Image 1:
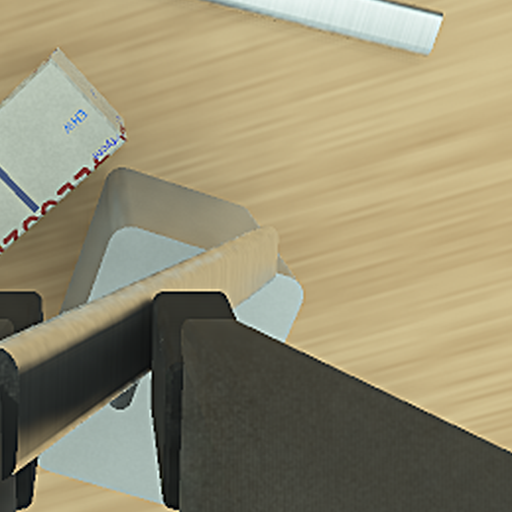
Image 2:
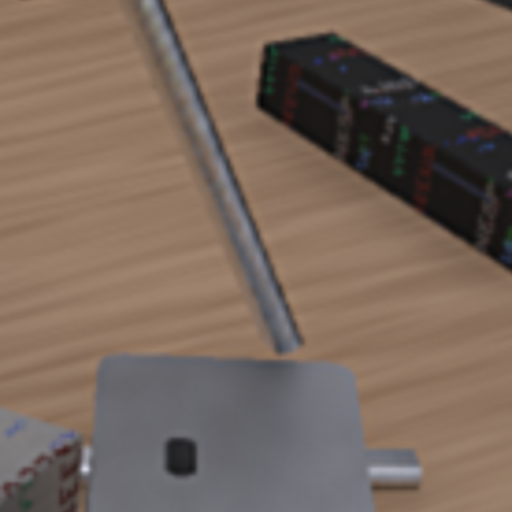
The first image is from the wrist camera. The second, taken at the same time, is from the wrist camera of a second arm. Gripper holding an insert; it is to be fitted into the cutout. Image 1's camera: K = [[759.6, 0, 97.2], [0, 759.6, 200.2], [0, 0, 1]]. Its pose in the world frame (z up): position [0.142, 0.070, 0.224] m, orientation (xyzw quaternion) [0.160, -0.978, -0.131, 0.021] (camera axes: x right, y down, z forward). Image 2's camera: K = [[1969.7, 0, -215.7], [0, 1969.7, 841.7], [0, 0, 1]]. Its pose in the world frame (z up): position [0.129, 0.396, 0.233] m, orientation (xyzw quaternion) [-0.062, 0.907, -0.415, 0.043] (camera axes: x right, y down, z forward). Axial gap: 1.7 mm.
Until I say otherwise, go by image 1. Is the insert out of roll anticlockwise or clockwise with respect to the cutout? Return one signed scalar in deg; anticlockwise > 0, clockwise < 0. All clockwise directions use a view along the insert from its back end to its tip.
+18.6
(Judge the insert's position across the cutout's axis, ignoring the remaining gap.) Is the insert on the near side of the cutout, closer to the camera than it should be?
Yes
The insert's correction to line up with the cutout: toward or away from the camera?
Away
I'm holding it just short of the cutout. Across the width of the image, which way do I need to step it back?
To the left.
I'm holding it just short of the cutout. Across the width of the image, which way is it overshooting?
To the right.
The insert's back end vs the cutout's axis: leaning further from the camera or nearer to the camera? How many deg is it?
nearer, 17.7°
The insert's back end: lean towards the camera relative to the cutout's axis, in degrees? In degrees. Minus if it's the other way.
+17.7
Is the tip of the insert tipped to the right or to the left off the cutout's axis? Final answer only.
right
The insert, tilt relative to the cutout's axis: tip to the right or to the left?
right
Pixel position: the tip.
(265, 254)
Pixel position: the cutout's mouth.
(125, 385)
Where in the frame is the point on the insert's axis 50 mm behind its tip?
(172, 309)
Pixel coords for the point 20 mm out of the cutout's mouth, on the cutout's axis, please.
(129, 442)
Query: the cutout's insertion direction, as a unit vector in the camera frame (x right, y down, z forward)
[0.00, -0.26, 0.96]
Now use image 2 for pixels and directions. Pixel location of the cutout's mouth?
(180, 456)
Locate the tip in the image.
(282, 340)
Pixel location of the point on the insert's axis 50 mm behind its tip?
(159, 45)
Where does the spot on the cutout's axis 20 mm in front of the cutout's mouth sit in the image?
(195, 328)
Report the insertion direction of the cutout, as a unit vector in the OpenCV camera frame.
[0.03, 0.76, 0.65]
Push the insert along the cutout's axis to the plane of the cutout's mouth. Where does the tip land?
(280, 350)
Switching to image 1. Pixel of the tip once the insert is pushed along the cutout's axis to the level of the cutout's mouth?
(263, 251)
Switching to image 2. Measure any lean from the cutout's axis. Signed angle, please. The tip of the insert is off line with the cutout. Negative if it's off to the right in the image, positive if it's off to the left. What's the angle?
-27.6°
